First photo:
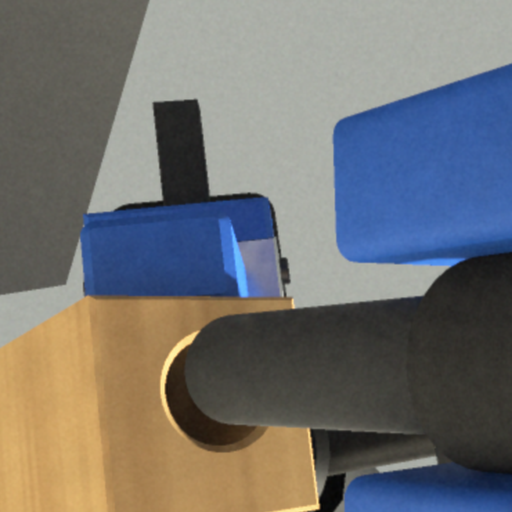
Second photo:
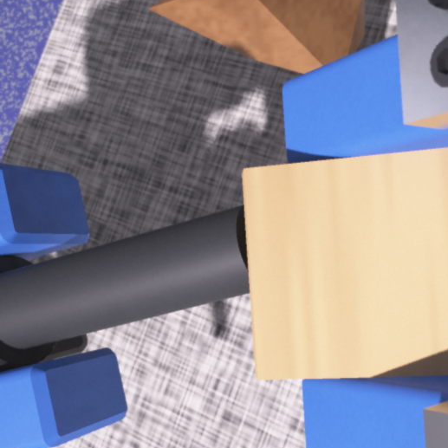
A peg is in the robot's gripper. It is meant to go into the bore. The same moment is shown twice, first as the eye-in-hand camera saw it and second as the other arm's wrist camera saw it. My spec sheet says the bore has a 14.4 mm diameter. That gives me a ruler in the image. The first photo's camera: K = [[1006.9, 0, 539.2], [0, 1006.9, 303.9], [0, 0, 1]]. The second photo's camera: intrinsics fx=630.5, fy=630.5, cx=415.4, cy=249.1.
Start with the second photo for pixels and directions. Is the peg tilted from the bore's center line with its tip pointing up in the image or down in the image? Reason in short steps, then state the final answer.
Tip at (259, 245)
50 mm back along its center line: (9, 312)
If it were straight, that would be at (2, 264)
The difference has a component of 47.9 px down in the image
At about 5.58 px/mm, that's 47.9 / 5.58 = 8.6 mm
Its tail end leans asin(8.6 / 50) = 10° that way, so its tip points up in the image
Answer: Up
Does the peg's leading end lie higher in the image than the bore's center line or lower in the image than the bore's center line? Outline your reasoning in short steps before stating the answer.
Tip at (259, 245), bore at (283, 256)
Gap along the axis ≈ 3.8 mm
Pushed straight in, it lands at (281, 244)
Its miss has a component of 12.4 px up in the image
Scale that way ≈ 6.2 px/mm
Offset = 12.4 / 6.2 = 2.0 mm
Answer: Higher
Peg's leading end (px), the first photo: (236, 369)
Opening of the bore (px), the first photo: (221, 389)
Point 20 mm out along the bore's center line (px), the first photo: (303, 360)
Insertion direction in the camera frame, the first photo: [-0.70, 0.23, 0.68]
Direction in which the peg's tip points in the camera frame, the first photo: [-0.71, 0.06, 0.70]
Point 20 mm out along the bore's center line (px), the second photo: (172, 264)
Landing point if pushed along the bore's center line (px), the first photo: (222, 374)
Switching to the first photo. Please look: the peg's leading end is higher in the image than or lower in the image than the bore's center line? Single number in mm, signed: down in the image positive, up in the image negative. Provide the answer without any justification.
-1.8
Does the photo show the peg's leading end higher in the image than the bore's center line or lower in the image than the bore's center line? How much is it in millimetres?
Higher, 1.8 mm
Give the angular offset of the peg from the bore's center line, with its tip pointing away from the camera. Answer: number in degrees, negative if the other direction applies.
3
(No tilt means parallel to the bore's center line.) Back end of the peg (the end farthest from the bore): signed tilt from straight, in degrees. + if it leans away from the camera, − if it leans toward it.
-3°
